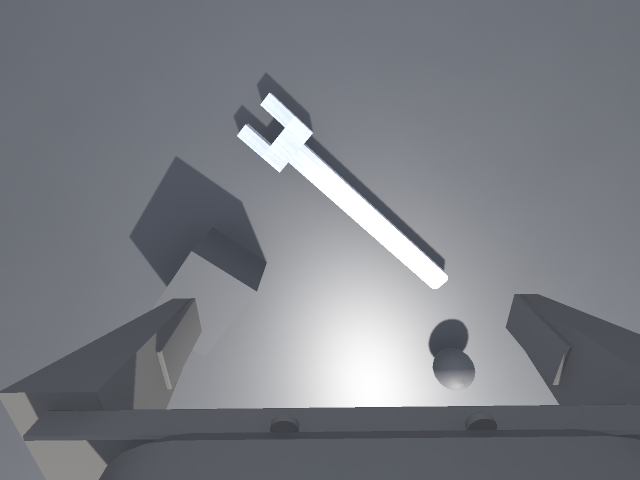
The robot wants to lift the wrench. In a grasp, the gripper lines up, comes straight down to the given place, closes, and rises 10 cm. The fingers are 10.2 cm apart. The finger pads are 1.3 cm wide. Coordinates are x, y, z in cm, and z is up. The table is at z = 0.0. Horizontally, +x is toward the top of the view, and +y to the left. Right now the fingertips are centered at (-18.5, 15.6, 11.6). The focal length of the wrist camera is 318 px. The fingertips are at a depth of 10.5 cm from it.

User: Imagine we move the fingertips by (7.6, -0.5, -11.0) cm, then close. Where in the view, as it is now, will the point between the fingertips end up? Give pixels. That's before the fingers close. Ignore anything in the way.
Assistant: (348, 79)

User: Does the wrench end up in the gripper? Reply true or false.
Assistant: false

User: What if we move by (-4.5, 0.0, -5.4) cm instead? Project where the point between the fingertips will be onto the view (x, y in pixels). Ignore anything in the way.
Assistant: (340, 321)

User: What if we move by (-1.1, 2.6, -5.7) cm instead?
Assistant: (290, 262)

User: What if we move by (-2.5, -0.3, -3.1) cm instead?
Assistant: (350, 316)

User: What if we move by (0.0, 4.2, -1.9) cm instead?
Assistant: (238, 282)
